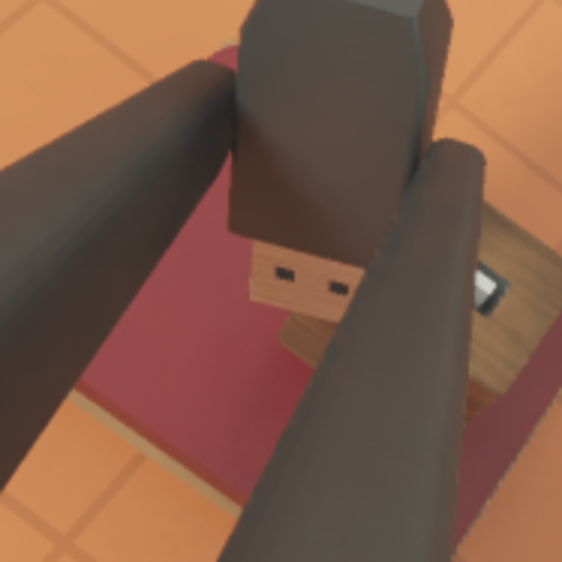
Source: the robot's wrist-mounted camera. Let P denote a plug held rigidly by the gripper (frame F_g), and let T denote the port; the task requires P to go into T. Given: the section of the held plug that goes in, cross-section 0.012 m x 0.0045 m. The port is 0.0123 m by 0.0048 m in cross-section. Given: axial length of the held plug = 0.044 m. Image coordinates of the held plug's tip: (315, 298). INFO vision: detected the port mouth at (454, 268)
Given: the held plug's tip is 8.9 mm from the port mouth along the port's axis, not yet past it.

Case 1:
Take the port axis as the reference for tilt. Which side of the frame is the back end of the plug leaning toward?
Left
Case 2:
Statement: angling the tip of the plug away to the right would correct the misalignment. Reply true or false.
false
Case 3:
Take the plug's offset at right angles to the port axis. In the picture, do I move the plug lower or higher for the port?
Move it higher in the picture.
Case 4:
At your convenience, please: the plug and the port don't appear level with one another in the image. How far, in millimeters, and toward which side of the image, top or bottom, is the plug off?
Toward the bottom, 6.9 mm
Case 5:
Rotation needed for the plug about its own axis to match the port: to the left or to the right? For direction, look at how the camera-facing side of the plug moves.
left
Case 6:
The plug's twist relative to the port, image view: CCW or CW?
CCW
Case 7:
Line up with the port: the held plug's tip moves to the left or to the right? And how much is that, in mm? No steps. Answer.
15.2 mm right
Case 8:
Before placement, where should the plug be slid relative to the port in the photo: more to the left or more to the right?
It should be slid more to the right.
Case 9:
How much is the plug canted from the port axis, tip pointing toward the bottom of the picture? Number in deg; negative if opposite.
21.8
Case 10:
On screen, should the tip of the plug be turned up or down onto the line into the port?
up
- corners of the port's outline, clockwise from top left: (421, 217), (512, 284), (487, 319), (395, 252)
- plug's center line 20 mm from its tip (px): (331, 167)
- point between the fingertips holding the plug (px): (329, 151)
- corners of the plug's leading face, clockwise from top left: (264, 265), (381, 296), (367, 332), (247, 300)
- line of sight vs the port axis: 18.7°
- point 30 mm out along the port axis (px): (521, 186)
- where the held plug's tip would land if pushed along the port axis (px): (303, 318)
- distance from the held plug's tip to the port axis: 16.7 mm
